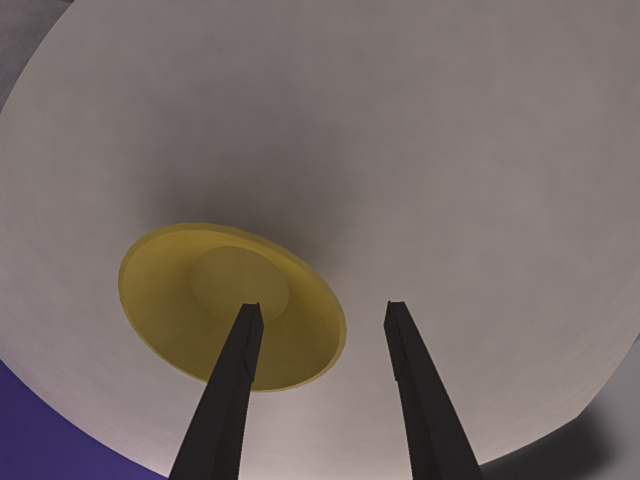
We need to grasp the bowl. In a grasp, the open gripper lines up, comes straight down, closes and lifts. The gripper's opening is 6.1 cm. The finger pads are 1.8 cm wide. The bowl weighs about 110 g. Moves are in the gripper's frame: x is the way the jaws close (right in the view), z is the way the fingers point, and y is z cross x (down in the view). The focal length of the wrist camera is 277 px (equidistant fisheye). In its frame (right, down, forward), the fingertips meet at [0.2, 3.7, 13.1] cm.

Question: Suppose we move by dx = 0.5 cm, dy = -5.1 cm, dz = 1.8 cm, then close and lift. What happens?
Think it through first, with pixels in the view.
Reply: Open fingertips: [264, 204] and [399, 203]
Their height above the table: 2.5 cm
Way in: a finger hits the bowl at [258, 239].
Answer: A finger hits the bowl on the way in.

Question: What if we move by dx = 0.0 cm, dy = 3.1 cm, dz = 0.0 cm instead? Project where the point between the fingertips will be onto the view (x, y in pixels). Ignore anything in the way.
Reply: [324, 353]

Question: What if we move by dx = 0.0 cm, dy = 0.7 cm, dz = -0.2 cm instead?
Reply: [323, 327]

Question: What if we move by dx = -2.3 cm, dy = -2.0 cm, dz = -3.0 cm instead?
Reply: [260, 335]
